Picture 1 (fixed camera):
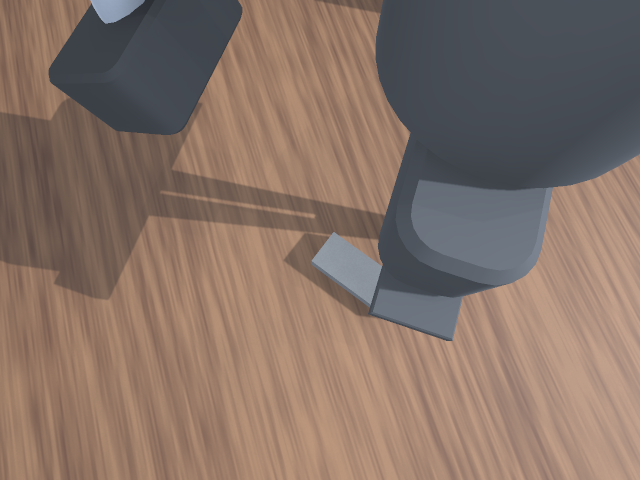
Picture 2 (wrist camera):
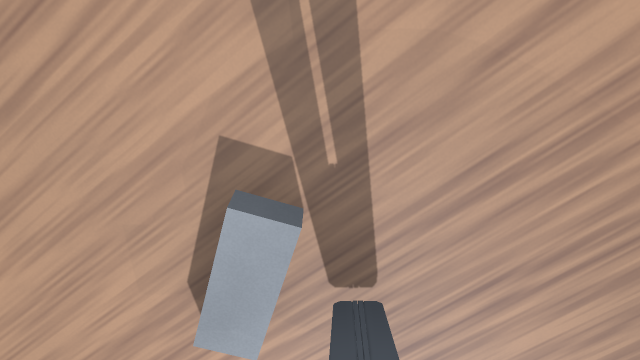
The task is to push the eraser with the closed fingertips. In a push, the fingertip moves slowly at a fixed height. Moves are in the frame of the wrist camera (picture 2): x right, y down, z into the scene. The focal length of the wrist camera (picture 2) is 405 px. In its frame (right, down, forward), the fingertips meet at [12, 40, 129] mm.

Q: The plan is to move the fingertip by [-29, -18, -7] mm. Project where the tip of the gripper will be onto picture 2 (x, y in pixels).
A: [264, 255]

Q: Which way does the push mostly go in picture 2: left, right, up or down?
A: left

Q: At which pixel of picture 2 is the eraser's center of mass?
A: [246, 279]

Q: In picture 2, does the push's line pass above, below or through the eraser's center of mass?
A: Above it

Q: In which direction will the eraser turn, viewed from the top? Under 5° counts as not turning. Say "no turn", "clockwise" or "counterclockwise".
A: counterclockwise
